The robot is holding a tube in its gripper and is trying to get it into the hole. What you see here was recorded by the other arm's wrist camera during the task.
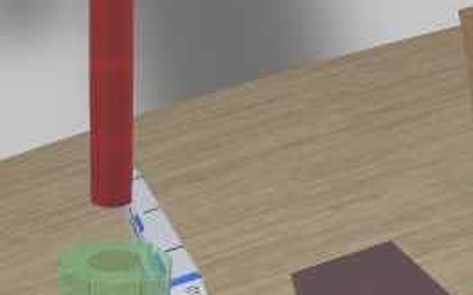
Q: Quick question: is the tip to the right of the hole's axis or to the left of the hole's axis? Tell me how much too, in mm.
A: Left, 0.4 mm
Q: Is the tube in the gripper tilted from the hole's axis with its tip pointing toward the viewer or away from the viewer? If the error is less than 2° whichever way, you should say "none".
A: none
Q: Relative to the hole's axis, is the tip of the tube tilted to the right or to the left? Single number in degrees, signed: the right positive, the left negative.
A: 0
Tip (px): (111, 200)
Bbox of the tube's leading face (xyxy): [90, 193, 132, 207]
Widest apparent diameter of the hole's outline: 54 px
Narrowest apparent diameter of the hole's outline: 22 px
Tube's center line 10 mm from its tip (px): (111, 108)
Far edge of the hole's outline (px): (115, 249)
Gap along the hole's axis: 6.9 mm
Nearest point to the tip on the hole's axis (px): (115, 201)
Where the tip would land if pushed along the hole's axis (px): (111, 259)
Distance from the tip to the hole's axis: 0.5 mm
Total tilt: 0°
